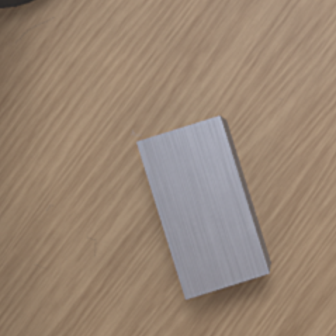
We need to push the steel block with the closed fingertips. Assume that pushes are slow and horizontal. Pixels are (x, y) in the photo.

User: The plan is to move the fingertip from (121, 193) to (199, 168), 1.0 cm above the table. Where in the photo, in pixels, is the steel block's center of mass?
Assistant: (207, 205)

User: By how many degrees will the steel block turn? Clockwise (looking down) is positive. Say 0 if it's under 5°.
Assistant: 36
